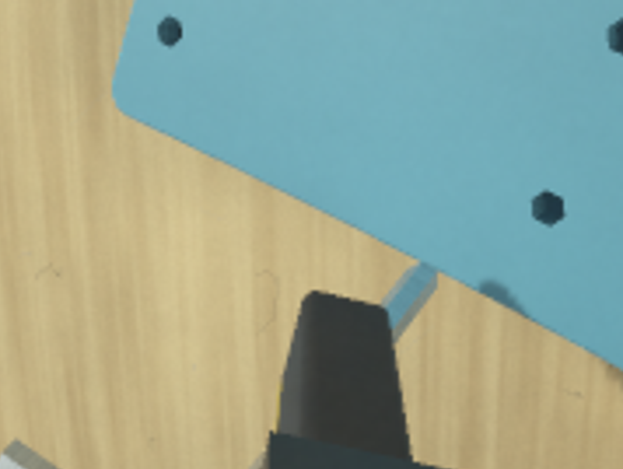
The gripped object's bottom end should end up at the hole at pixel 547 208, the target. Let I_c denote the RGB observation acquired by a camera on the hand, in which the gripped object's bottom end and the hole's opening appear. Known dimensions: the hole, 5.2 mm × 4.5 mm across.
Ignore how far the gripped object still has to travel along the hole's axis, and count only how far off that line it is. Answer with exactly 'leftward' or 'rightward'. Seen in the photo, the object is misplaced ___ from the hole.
leftward
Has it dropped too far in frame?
Yes
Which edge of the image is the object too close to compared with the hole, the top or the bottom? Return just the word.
bottom
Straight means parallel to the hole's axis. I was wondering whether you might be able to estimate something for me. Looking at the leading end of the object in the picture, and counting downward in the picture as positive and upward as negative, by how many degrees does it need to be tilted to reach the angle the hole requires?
+13°
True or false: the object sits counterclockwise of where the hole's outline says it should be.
False.
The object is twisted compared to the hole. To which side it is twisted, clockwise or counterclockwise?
Clockwise
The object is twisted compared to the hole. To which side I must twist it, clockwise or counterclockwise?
Counterclockwise
